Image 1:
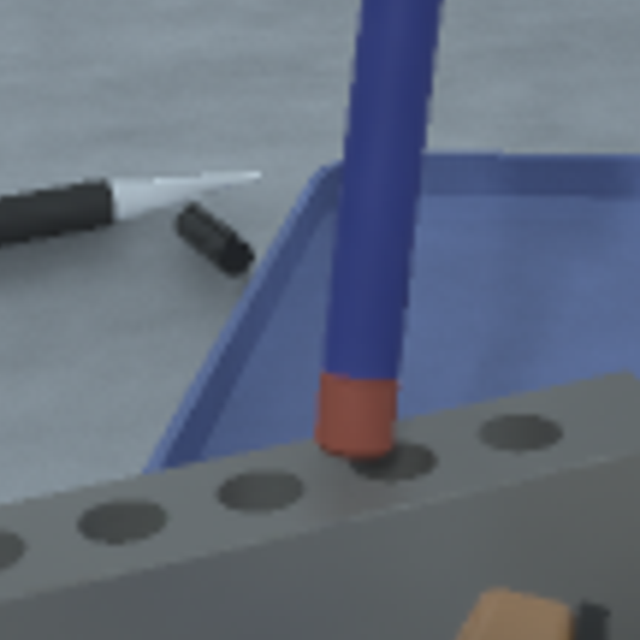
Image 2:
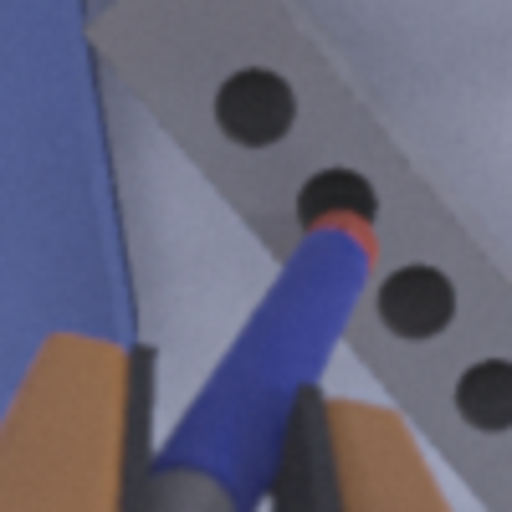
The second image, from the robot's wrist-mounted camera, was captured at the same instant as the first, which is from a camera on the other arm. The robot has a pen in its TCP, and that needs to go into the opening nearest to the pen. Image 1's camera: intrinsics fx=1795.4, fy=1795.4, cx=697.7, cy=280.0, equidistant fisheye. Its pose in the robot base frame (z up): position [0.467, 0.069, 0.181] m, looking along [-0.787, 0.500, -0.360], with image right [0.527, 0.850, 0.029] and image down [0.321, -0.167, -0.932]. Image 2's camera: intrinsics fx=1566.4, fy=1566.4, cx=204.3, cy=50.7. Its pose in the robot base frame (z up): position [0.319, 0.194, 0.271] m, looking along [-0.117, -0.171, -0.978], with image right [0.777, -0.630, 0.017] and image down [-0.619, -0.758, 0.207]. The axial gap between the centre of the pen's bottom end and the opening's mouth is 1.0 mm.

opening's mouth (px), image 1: [393, 461]
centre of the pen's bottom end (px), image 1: [352, 451]
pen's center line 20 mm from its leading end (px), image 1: [370, 278]
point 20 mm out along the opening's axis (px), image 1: [386, 297]
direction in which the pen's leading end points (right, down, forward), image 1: [-0.13, 0.98, 0.13]
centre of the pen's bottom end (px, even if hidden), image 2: [342, 245]
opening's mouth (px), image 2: [337, 206]
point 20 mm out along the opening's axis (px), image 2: [355, 262]
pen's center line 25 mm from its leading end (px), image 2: [308, 304]
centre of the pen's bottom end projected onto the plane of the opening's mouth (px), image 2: [341, 243]
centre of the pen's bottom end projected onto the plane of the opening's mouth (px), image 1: [353, 460]
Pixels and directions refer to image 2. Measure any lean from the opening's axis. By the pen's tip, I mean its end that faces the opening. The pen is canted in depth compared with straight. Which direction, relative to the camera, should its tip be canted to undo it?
Toward the camera
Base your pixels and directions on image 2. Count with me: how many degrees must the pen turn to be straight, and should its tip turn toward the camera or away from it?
8 degrees, toward the camera.
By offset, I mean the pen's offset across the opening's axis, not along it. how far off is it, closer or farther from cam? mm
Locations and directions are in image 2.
farther, 4.6 mm
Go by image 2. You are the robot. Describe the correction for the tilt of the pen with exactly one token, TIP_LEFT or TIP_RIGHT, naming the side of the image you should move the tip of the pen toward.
TIP_LEFT
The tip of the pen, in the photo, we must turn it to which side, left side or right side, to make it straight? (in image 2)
left
